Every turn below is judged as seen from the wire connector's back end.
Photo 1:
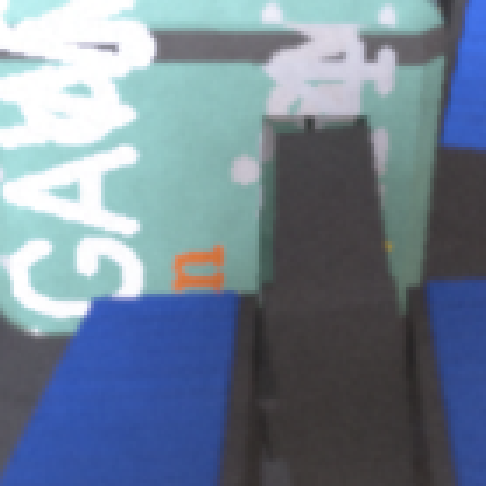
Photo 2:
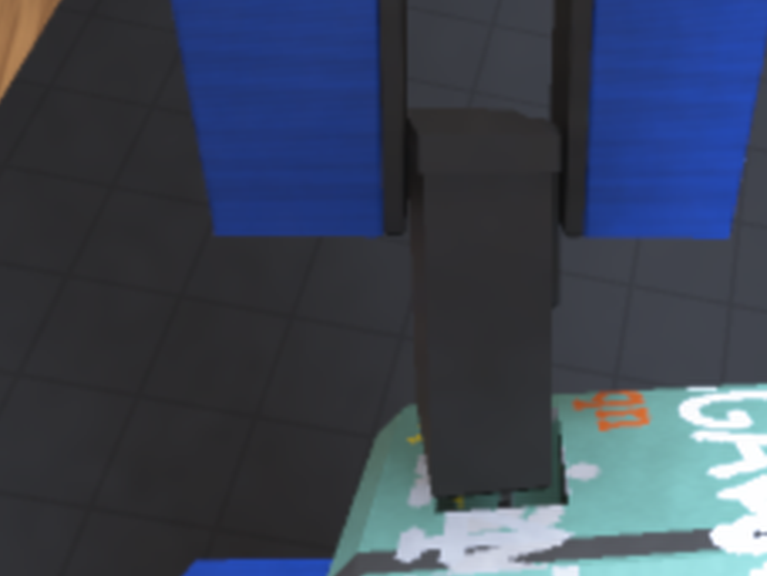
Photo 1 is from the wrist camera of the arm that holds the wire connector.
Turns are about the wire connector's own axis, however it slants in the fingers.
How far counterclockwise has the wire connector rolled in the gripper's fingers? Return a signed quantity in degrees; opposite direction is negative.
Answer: +4
